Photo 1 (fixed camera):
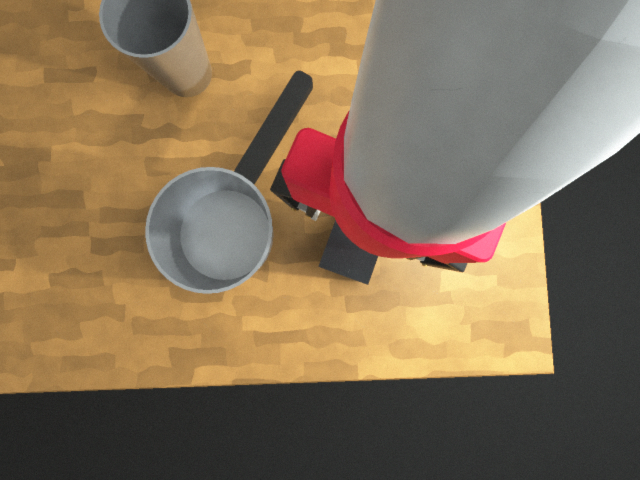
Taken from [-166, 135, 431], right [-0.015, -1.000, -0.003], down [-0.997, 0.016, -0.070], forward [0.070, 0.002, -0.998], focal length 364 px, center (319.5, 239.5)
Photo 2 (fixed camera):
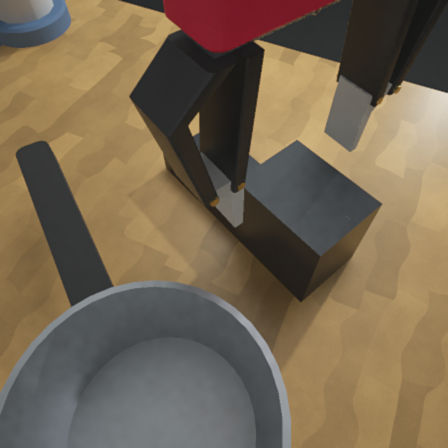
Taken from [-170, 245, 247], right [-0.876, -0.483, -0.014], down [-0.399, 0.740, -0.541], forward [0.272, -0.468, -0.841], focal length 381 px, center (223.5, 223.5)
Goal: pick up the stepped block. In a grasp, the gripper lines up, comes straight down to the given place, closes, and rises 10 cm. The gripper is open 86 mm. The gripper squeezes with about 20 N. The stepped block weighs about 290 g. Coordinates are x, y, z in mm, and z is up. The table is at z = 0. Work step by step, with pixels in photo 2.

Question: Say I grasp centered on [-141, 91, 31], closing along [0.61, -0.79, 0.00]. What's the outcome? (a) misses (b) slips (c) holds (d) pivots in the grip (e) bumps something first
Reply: Open fingertips: [284, 165] and [317, 267]
Their height above the table: 31 mm
Way in: a finger hits the stepped block at [310, 241].
Answer: e
